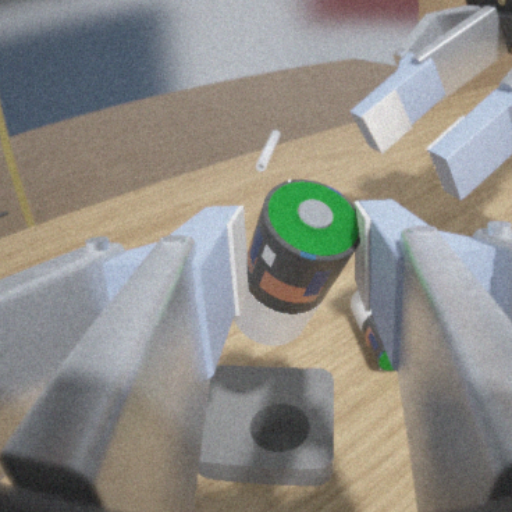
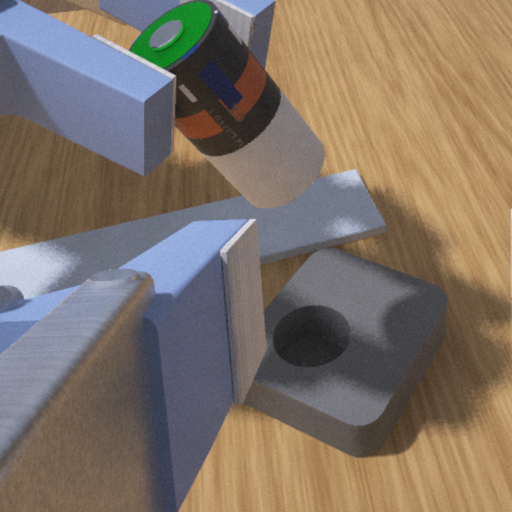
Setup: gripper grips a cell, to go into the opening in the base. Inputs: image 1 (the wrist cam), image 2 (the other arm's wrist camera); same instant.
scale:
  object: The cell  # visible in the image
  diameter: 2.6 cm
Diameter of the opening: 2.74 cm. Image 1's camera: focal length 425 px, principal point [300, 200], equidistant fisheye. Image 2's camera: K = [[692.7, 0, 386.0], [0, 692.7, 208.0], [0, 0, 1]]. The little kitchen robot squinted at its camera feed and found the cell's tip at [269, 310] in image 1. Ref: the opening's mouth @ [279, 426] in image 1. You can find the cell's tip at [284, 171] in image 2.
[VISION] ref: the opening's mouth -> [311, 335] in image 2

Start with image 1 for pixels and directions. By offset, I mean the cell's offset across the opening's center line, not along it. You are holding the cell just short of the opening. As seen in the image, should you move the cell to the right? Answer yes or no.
No
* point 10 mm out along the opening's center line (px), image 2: [309, 316]
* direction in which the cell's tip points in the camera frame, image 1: [-0.28, 0.66, 0.70]
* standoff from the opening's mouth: 74.0 mm
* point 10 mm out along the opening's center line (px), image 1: [278, 415]
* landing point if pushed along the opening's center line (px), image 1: [283, 426]
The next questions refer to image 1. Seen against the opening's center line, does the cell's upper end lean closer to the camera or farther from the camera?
closer
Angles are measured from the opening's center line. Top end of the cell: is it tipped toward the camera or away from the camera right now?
toward
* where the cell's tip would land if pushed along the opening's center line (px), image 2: [309, 338]
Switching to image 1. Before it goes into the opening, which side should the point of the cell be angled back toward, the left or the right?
It should be angled back toward the right.
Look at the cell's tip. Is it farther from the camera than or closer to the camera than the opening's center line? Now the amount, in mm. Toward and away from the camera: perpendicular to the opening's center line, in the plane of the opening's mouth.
0.3 mm closer
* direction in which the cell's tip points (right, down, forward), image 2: [0.43, 0.57, 0.70]
